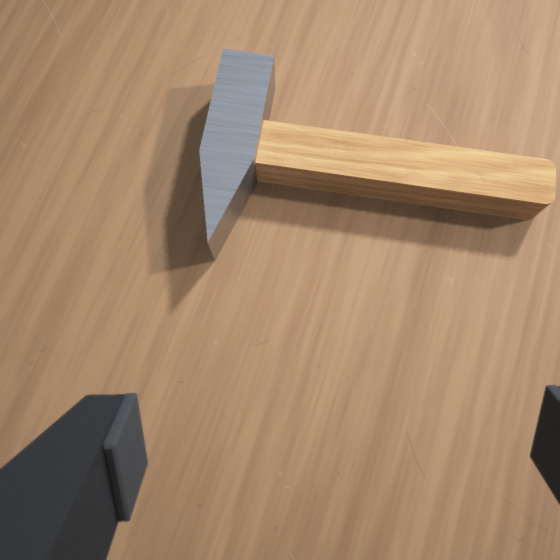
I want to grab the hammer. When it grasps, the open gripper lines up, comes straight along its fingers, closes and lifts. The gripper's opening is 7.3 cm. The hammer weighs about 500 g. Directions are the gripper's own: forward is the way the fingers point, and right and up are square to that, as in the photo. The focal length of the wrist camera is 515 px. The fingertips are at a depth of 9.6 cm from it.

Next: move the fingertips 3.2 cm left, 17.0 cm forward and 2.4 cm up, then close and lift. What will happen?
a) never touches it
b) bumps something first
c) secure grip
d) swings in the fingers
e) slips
a
